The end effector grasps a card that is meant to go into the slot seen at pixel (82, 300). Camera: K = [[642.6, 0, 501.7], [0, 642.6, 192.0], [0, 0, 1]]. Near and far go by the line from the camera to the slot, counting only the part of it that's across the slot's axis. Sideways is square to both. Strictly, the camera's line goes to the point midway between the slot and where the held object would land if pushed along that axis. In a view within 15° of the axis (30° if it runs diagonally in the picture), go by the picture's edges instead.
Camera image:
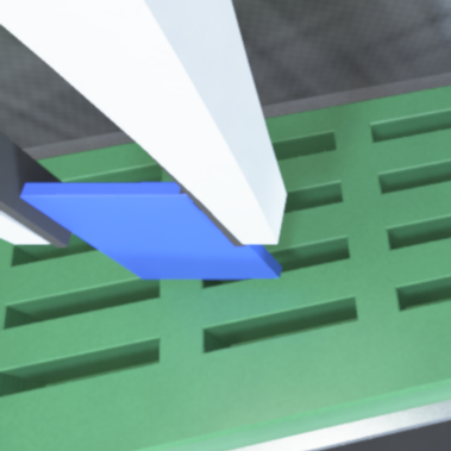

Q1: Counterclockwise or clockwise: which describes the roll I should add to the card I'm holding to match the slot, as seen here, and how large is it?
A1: Counterclockwise, 13°.
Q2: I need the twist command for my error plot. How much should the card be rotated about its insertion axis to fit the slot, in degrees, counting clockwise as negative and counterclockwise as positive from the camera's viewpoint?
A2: 13°
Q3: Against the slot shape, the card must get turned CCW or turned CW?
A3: CCW
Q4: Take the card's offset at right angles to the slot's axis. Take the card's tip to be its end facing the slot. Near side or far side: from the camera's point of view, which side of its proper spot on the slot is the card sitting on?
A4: Near side
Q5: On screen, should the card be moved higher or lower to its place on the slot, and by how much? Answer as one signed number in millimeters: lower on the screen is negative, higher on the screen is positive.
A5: -15.0 mm
